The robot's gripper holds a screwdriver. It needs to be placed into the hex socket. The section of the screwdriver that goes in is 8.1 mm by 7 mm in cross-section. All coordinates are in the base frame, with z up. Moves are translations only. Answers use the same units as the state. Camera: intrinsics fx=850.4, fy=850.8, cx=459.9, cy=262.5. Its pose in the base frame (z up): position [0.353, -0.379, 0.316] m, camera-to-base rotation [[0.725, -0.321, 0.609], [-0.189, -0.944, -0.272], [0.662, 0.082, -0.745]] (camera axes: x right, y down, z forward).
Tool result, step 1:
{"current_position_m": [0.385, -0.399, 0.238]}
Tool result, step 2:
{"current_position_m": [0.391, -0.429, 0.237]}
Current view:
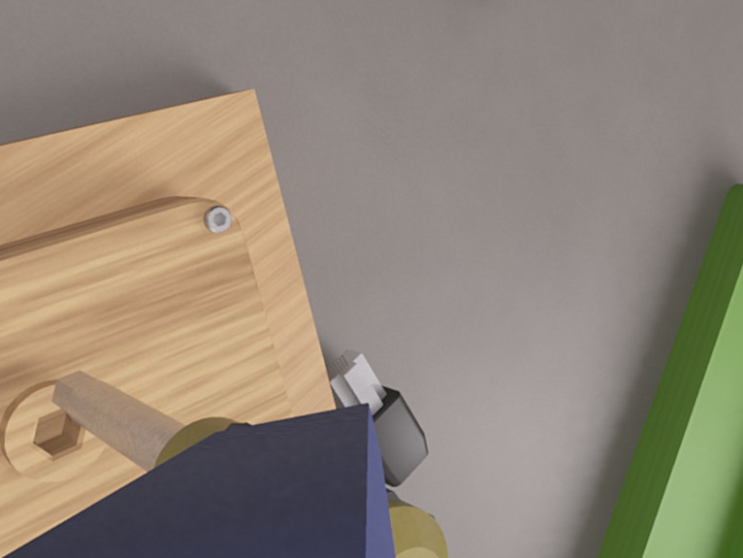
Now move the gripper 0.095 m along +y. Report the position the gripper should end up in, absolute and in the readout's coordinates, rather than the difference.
[0.391, -0.334, 0.237]

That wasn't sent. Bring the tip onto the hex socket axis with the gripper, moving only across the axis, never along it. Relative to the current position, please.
[-0.004, -0.007, 0.000]
